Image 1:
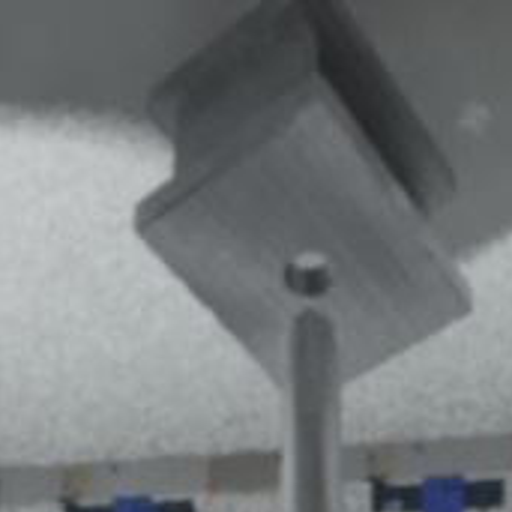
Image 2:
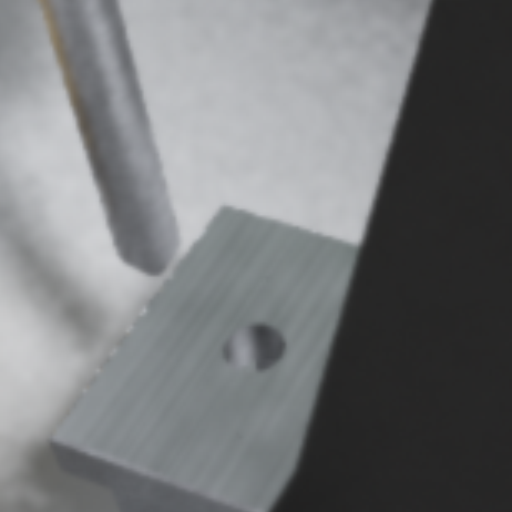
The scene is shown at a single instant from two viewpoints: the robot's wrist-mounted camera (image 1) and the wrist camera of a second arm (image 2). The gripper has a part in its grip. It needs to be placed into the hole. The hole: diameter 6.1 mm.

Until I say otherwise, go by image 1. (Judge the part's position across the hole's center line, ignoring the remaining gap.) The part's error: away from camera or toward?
Toward the camera.
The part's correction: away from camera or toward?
Away from the camera.
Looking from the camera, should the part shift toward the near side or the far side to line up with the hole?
Far side
